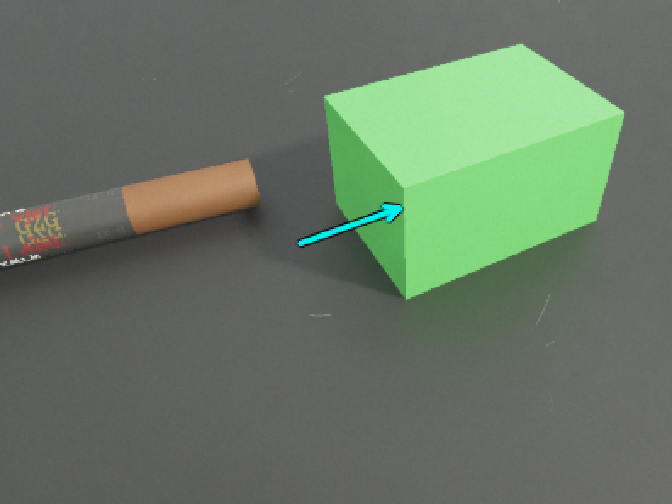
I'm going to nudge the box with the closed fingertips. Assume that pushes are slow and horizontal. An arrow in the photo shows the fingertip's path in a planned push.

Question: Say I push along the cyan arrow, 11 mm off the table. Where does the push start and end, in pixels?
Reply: From (300, 243) to (399, 208)

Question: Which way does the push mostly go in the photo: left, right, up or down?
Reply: right

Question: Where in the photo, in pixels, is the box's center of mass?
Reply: (468, 162)

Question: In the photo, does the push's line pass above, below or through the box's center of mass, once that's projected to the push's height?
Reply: Through it

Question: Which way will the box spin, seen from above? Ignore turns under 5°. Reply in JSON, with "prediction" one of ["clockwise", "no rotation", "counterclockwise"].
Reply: {"prediction": "no rotation"}
